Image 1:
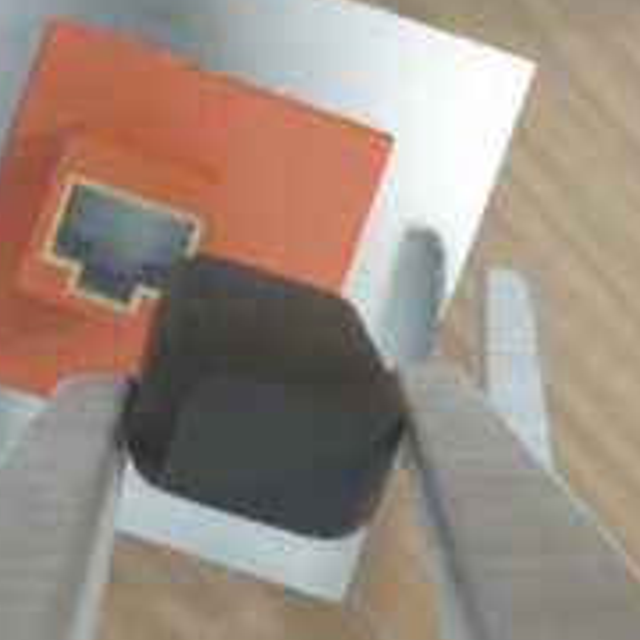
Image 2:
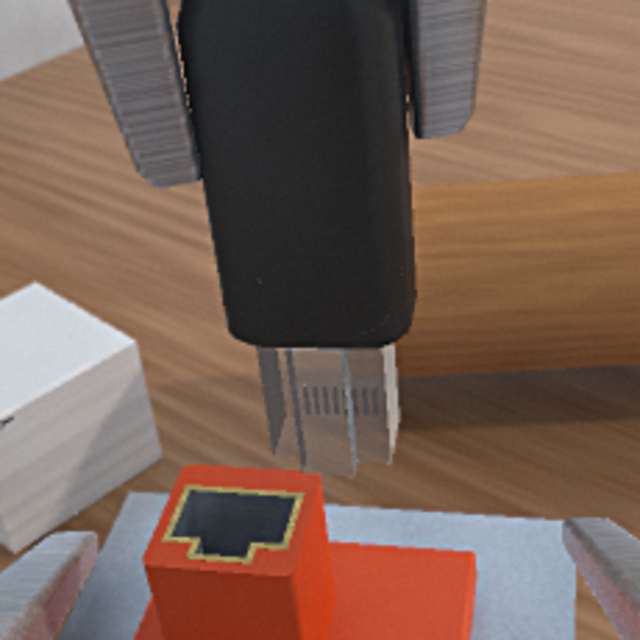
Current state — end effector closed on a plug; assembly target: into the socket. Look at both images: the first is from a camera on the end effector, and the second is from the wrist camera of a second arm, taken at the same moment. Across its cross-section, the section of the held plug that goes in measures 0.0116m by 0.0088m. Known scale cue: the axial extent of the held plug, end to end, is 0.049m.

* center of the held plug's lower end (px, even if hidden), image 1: [247, 307]
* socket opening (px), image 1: [122, 239]
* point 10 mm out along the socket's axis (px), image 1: [117, 255]
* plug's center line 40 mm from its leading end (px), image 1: [265, 417]
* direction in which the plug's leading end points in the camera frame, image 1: [-0.05, -0.04, 1.00]
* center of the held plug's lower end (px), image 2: [337, 439]
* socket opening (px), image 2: [234, 516]
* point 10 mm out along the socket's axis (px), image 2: [221, 445]
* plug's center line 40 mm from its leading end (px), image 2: [294, 49]
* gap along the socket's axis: 12 mm
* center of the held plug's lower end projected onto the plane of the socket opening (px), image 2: [347, 526]
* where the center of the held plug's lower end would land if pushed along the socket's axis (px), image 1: [244, 284]
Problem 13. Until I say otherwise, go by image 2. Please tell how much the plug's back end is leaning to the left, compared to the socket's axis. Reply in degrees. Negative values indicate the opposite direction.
0.0
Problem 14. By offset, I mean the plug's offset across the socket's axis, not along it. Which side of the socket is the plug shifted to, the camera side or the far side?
The camera side, 4 mm.
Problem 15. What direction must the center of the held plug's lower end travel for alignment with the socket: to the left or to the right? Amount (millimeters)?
left, 12 mm
